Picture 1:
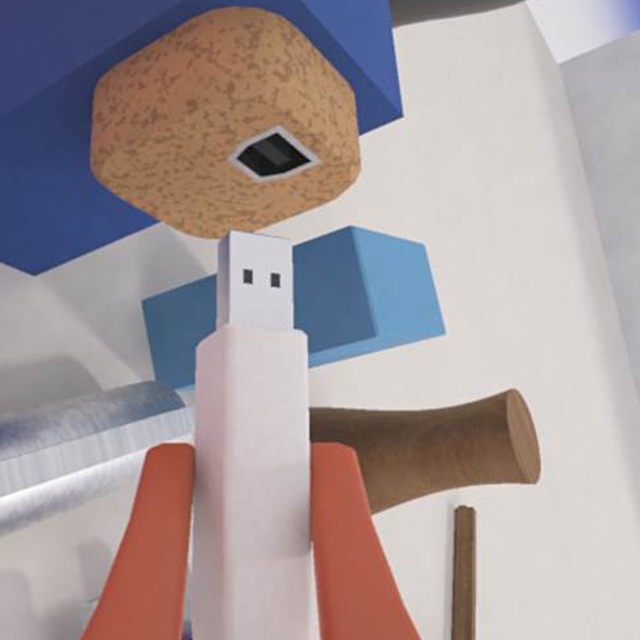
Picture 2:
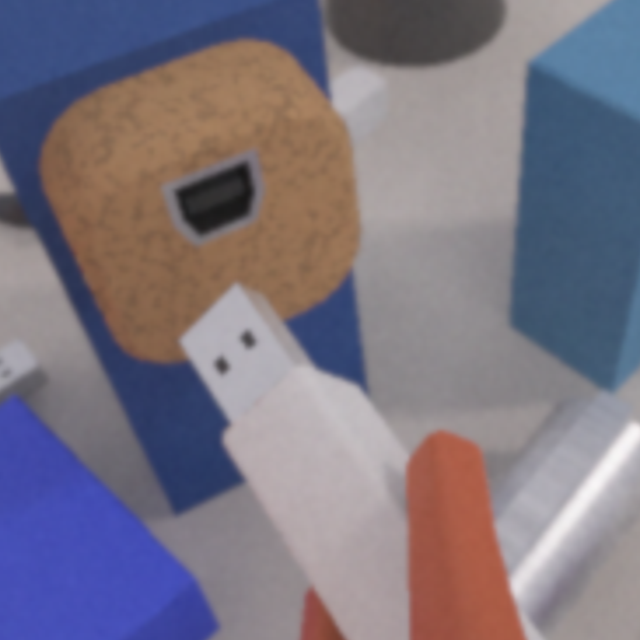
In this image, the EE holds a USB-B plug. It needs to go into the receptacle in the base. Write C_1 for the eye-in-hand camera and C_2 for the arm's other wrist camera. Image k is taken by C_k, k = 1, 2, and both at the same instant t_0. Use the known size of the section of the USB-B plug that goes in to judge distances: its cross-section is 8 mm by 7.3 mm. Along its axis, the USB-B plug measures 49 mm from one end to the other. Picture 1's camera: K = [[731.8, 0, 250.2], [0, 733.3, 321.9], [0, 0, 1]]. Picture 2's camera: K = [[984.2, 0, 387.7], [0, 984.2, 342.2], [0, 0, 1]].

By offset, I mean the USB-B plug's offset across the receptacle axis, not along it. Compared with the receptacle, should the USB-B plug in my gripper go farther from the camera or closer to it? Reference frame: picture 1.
It should go farther from the camera.
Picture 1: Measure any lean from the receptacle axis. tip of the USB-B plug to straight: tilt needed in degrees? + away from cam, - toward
+6.0°
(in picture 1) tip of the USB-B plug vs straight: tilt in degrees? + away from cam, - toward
-6.0°
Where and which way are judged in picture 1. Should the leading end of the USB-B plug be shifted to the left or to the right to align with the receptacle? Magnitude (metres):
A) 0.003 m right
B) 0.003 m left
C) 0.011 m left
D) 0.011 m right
A
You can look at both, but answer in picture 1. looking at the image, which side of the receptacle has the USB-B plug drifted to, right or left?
left
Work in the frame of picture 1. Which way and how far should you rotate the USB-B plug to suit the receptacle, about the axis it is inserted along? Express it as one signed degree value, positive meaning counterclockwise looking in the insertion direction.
-31.3°
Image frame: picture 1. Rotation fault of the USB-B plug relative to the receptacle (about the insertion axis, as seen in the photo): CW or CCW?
CCW
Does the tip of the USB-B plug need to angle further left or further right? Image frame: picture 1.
Further left
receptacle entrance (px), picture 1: x=271, y=157
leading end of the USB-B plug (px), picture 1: x=250, y=243
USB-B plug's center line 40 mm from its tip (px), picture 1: x=249, y=586
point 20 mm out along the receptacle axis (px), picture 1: x=277, y=290
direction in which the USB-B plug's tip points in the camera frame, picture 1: [0.00, -0.96, 0.27]
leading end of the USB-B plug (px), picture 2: x=229, y=319
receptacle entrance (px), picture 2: x=218, y=201
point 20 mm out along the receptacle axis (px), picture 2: x=299, y=326
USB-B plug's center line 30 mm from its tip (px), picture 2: x=397, y=567
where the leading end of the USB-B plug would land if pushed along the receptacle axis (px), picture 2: x=171, y=221
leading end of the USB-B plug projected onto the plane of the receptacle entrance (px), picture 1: x=246, y=139
